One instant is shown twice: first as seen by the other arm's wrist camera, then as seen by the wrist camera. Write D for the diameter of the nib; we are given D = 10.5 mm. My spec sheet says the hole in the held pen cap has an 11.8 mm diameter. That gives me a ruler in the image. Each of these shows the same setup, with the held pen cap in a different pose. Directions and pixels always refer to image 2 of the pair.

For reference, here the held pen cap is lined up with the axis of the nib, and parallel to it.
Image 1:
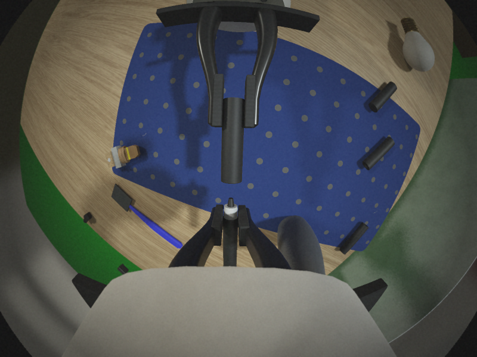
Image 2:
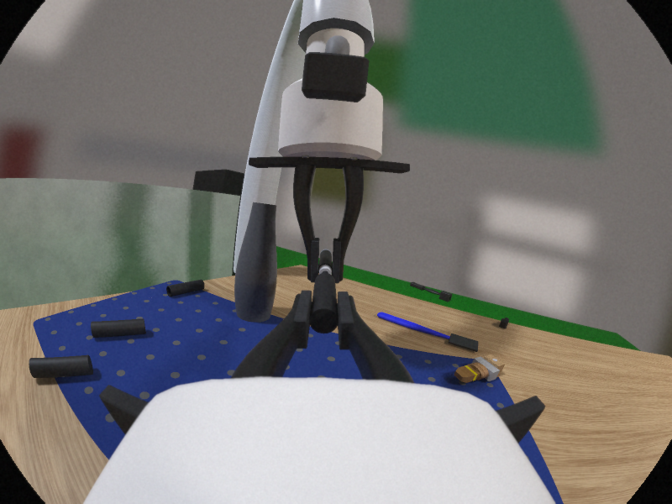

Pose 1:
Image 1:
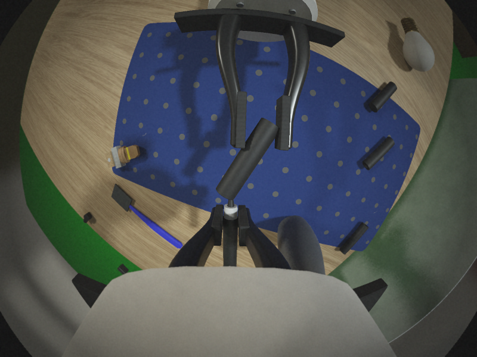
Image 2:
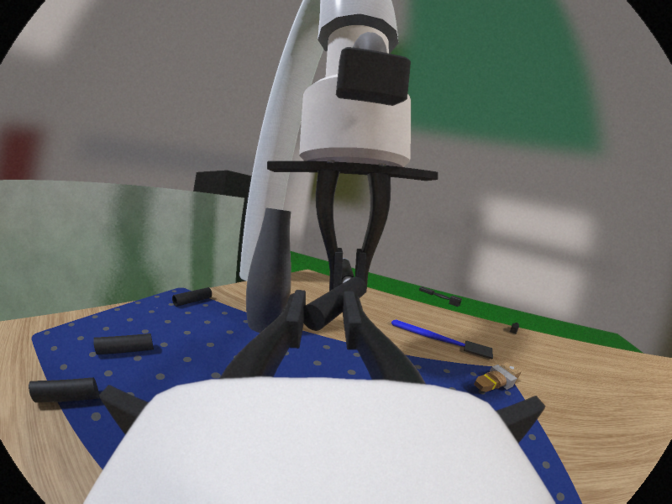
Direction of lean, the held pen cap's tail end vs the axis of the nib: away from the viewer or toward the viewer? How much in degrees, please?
toward, 11°
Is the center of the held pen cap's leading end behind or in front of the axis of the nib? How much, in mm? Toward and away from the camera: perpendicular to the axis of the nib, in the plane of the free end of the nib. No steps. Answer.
in front, 3 mm
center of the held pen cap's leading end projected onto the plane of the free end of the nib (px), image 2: (356, 284)
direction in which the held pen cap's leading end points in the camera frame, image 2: [0.48, -0.16, 0.86]

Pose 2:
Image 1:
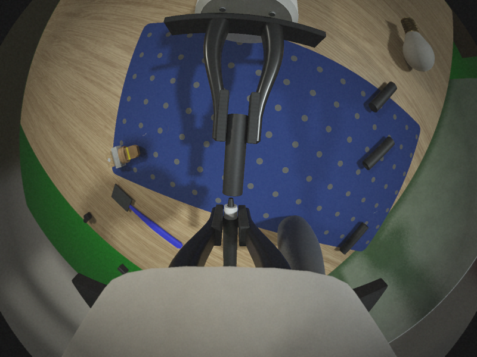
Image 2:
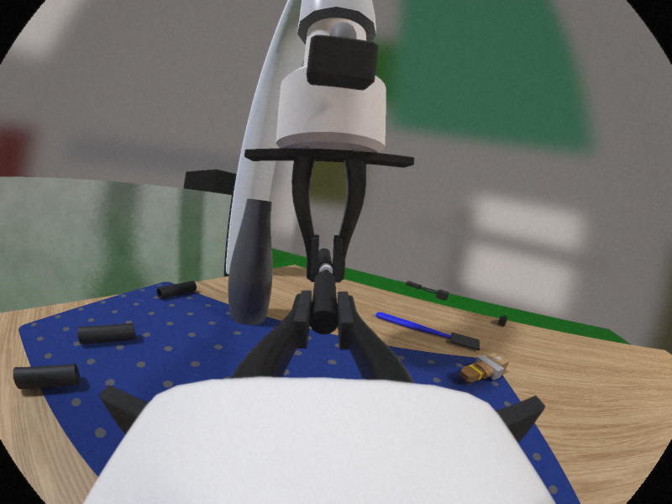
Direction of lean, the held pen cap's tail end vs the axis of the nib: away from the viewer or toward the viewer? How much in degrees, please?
away, 2°
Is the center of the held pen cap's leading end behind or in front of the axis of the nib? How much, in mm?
behind, 3 mm
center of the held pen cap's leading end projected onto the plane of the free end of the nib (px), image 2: (324, 279)
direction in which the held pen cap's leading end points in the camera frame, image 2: [-0.03, -0.27, 0.96]
